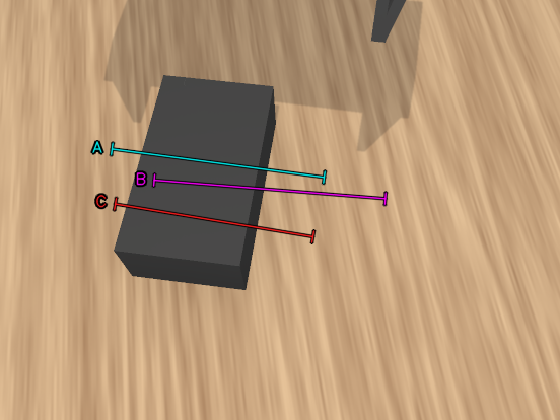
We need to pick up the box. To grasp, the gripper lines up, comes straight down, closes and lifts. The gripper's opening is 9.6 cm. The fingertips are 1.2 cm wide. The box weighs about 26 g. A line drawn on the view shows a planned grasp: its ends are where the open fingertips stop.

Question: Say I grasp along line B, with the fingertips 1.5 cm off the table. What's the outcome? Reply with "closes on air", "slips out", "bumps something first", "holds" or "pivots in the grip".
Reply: bumps something first
